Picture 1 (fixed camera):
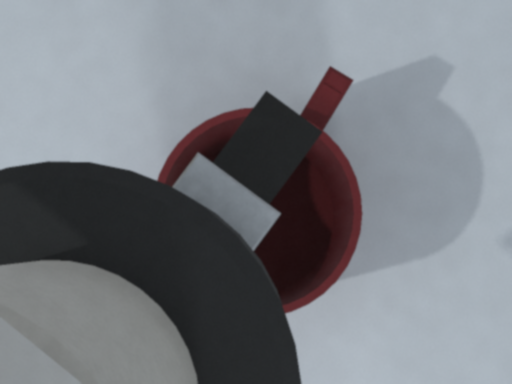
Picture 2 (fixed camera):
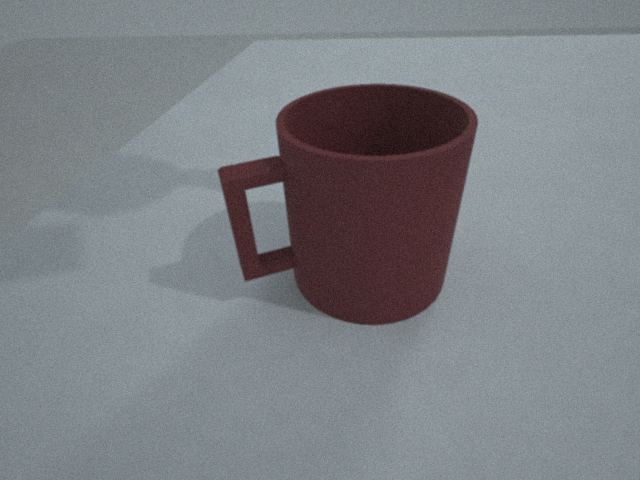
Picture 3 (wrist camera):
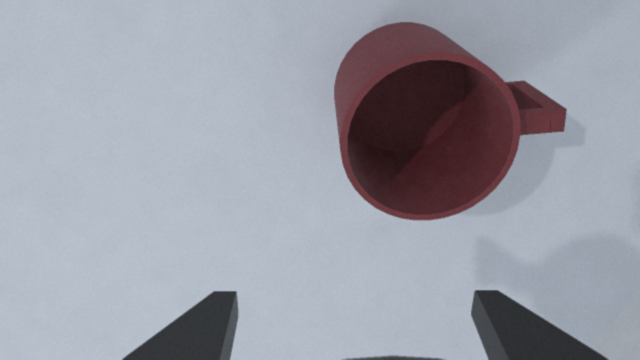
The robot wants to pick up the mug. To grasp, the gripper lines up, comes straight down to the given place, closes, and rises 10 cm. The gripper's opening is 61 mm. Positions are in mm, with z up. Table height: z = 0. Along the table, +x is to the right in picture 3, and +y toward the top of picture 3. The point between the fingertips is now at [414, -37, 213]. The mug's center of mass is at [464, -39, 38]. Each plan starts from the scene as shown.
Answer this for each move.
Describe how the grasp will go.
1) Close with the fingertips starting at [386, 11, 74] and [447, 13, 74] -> The fingers miss it, and close on air.
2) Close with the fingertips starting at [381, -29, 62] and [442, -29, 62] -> It's held firmly, and lifts cleanly.
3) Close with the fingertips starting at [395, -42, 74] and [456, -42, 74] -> It's held firmly, and lifts cleanly.
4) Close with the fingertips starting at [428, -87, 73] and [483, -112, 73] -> The fingers miss it, and close on air.
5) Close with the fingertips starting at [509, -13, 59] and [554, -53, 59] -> It slips out as the fingers close.
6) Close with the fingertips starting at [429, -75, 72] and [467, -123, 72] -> A finger hits the mug on the way in.
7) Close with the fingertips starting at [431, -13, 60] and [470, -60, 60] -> A finger hits the mug on the way in.
